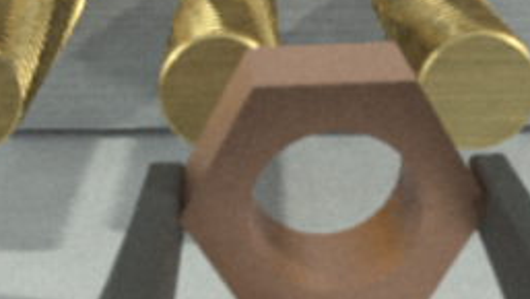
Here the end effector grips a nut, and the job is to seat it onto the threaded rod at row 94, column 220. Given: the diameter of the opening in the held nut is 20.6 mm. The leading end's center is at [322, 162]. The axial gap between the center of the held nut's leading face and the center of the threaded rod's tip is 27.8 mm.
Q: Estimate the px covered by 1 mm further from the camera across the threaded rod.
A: 6.2
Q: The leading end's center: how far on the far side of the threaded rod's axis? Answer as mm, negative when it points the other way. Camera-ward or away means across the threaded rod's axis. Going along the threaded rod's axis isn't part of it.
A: +1
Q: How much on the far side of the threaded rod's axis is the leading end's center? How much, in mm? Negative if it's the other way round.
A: +1
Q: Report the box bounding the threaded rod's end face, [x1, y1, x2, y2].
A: [161, 37, 278, 149]
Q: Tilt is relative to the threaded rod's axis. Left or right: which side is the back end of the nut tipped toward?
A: Right
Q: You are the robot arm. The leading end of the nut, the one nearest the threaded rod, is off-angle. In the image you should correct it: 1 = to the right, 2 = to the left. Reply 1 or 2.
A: 1
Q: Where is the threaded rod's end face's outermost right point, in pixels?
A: [279, 92]
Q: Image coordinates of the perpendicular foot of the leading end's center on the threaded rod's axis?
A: [215, 158]
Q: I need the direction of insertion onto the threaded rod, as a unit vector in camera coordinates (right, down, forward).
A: [-0.03, -0.40, 0.91]
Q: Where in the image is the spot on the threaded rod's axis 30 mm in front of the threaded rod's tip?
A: [214, 165]
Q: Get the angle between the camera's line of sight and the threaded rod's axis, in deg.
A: 18
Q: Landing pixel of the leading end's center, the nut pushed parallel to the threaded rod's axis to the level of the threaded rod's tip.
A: [312, 98]
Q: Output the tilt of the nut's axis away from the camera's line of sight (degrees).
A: 22
